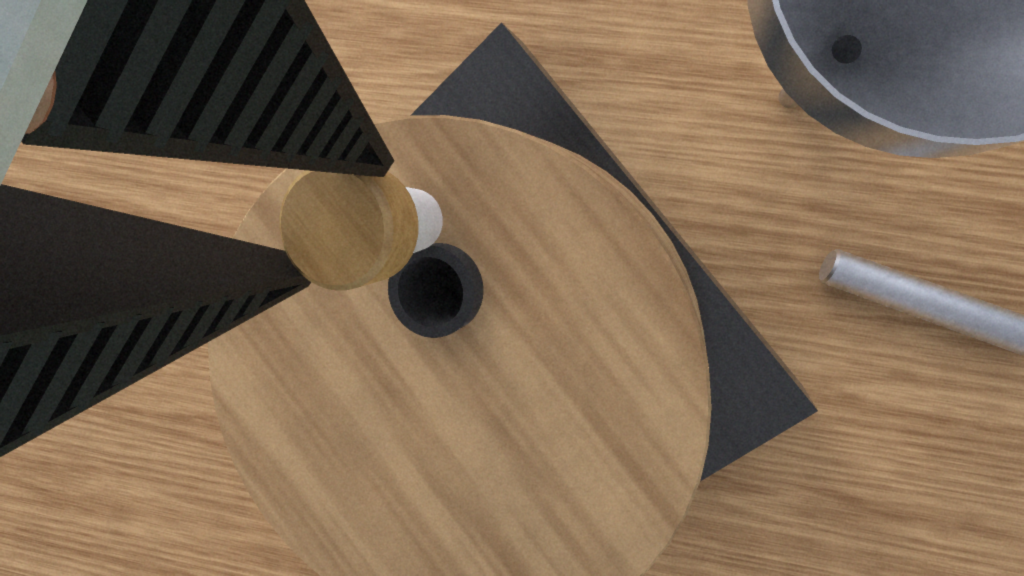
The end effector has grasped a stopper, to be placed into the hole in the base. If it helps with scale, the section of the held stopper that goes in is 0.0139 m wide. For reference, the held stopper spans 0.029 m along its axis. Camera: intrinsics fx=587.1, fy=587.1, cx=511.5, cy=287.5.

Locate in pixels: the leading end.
(414, 219)
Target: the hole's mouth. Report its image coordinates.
(430, 292)
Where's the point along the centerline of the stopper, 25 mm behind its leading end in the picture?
(346, 226)
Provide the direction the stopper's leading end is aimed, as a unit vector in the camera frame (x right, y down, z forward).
[0.26, -0.15, 0.95]
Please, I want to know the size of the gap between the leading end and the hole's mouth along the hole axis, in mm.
0.9 mm
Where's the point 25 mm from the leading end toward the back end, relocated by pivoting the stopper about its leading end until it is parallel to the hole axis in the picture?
(344, 227)
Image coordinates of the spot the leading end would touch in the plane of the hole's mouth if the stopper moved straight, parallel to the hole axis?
(416, 219)
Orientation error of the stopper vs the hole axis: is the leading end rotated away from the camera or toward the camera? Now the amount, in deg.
Away, 1°
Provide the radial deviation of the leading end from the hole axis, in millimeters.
14.7 mm
